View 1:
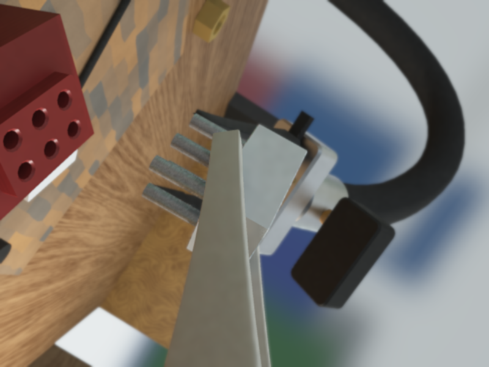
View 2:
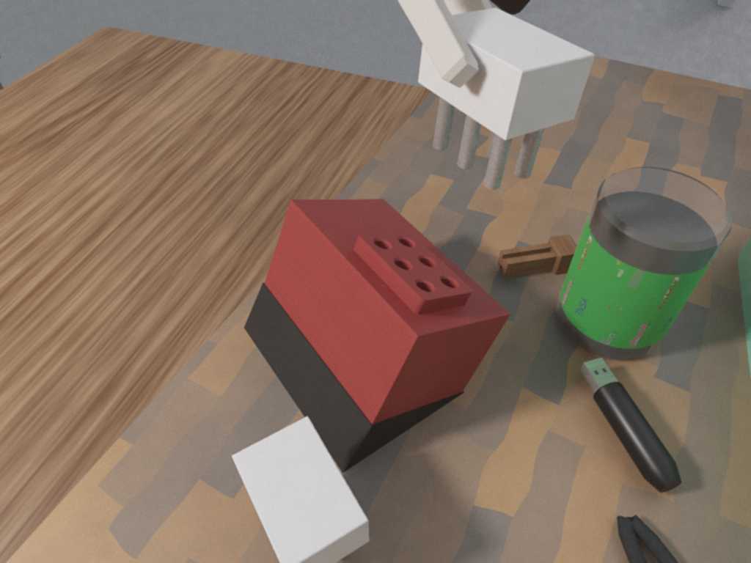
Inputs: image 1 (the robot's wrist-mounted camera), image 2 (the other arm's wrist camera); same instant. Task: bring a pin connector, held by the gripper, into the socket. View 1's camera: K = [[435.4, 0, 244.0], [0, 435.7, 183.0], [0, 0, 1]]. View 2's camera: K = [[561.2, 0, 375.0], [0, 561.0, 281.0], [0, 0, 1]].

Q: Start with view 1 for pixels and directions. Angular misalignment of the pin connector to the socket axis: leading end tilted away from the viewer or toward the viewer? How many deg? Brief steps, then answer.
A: If it were straight, the pin connector would be seen about 64° from end-on
It's seen about 77° from end-on
Its back end leans 77 - 64 = 13° away from the viewer, so its leading end points toward the viewer
=> 13° toward
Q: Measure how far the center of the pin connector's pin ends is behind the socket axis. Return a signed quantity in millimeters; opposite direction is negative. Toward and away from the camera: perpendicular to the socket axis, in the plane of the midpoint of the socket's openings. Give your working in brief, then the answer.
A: View 1: leading end at (170, 153), socket at (46, 134)
View 2: leading end at (480, 160), socket at (415, 262)
Let g be the gap along the axis, d the offset away from view 1's camera, and s the offset downward in view 1
s ≈ -3.8 mm
In view 1 it looks 34.7 mm out along the axis: 0.76 g + 0.65 d + 0.01 s = 34.7
In view 2 it looks 36.2 mm out along the axis: 0.89 g - 0.45 d - 0.08 s = 36.2
Solving: g = 42.3 mm, d = 3.9 mm
=> 3.9
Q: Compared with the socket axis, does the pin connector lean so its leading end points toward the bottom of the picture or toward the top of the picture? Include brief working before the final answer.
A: Leading end at (170, 153)
30 mm back along its center line: (255, 201)
If it were straight, that would be at (262, 176)
The difference has a component of 26.4 px toward the bottom of the picture
At about 3.37 px/mm, that's 26.4 / 3.37 = 7.8 mm
Its back end leans asin(7.8 / 30) = 15° that way, so its leading end points toward the top of the picture
=> Up
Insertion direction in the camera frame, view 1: [-0.93, -0.24, 0.26]
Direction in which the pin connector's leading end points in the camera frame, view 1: [-0.87, -0.49, 0.04]
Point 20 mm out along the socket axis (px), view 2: (438, 213)
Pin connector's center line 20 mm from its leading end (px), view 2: (494, 96)
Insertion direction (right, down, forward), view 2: [-0.35, 0.79, 0.51]
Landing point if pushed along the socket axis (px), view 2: (425, 271)
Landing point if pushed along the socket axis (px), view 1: (57, 125)
